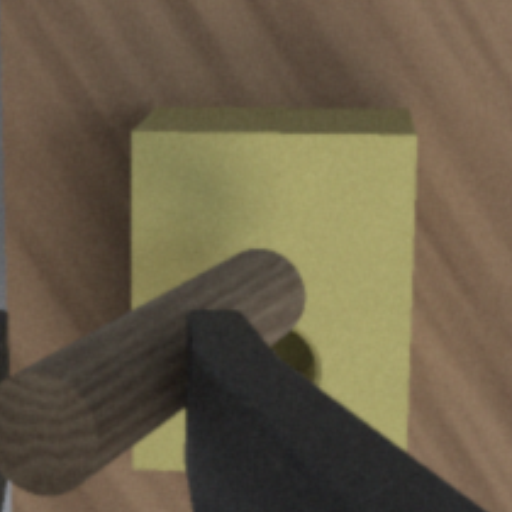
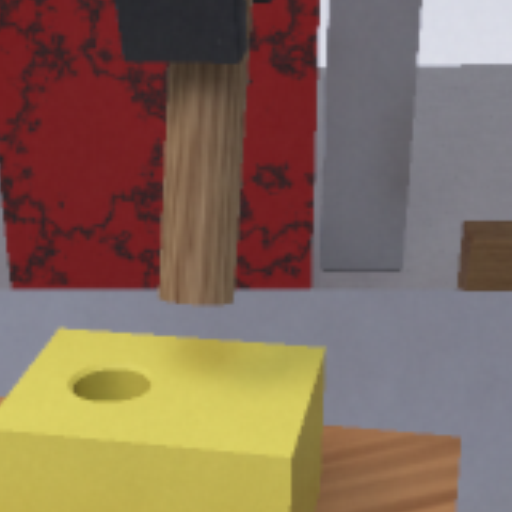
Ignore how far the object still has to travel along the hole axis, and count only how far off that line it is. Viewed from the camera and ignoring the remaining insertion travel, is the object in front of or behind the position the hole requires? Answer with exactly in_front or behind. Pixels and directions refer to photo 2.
in_front

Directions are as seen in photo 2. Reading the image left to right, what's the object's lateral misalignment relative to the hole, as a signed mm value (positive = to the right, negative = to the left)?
+13.7 mm

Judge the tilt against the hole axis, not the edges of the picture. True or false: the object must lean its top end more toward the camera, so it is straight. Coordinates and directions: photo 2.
True

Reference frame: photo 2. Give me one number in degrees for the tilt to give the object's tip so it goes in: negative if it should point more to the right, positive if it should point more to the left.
-4.9°

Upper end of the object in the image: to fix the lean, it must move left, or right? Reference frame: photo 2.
left
